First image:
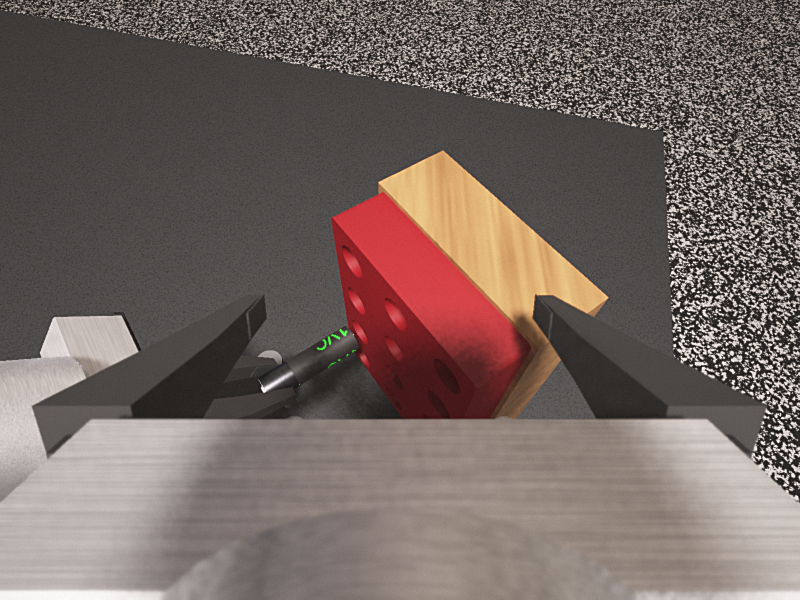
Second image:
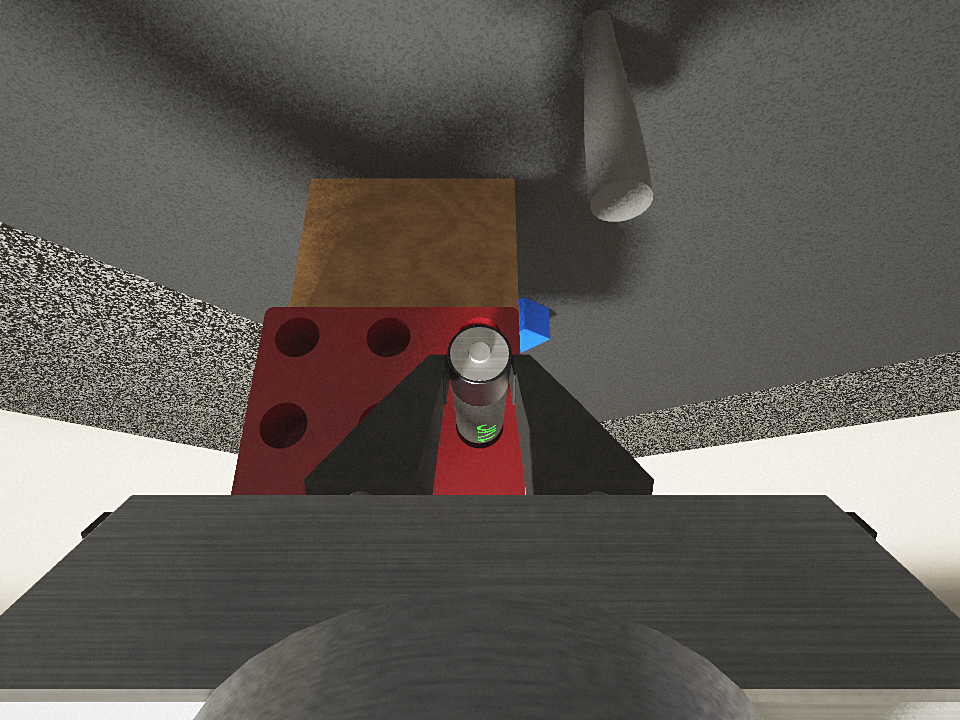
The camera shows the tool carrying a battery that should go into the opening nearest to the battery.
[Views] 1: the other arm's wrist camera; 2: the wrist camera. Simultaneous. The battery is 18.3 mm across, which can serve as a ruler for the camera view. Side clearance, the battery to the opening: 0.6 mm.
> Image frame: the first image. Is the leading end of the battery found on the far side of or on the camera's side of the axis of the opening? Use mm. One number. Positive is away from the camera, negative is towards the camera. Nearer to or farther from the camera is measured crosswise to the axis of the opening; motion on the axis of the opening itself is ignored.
-0.1
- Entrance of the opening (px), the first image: (360, 332)
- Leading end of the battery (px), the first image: (352, 337)
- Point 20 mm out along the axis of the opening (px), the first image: (334, 347)
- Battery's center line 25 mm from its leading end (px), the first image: (320, 356)
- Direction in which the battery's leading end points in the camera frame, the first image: [0.81, -0.49, 0.32]
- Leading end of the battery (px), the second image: (479, 420)
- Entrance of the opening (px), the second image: (479, 425)
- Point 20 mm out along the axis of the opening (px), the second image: (479, 409)
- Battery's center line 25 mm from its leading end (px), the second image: (479, 400)
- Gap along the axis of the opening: 6.4 mm
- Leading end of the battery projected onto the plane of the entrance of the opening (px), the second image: (479, 425)
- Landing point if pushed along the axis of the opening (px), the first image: (360, 332)
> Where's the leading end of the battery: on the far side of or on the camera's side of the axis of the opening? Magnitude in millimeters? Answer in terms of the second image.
0.1 mm to the camera's side
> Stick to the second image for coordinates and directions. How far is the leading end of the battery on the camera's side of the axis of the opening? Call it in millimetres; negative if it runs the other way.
0.1
